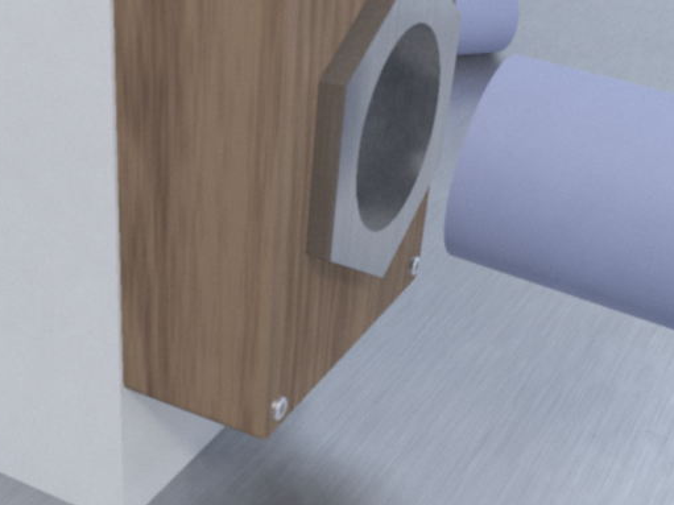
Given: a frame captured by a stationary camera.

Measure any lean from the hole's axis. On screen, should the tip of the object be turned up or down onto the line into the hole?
down
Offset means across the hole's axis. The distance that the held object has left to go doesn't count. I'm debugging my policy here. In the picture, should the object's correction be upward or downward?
Upward
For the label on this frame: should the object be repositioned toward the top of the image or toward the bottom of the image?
Top
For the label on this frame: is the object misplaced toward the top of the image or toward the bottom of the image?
Bottom
